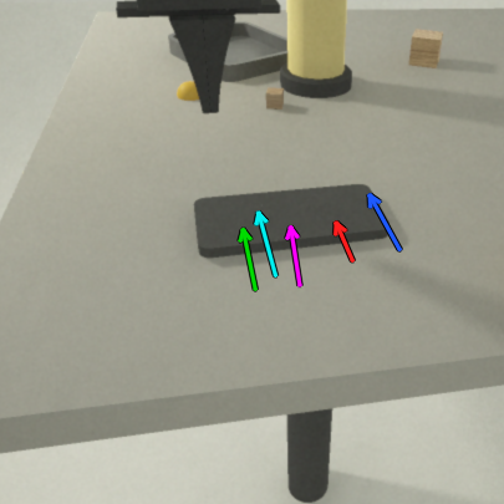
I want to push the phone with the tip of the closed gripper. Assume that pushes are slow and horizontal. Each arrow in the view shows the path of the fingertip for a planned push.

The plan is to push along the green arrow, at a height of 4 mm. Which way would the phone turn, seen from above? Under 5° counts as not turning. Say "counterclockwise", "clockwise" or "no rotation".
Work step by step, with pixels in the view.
The push goes from [255, 289] to [243, 230].
In the view, it goes mostly up.
The center of mass is at [290, 217].
The push's line passes left of the center of mass.
Pushing up, left of the center of mass, turns it clockwise.
Answer: clockwise
